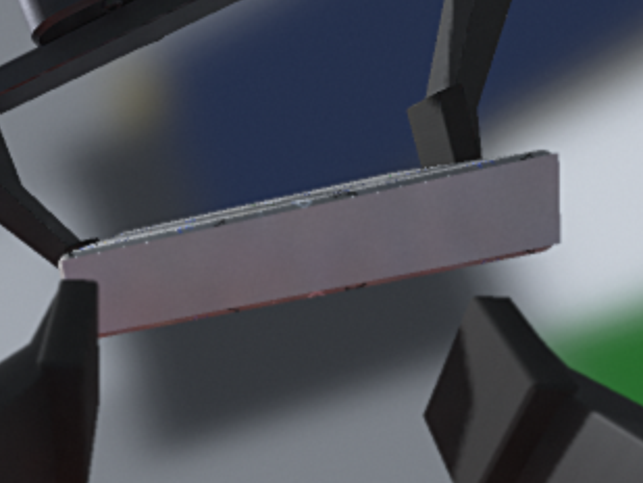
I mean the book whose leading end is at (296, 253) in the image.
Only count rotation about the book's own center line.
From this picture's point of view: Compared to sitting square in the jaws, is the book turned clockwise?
Yes

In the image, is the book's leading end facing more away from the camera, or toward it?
Toward
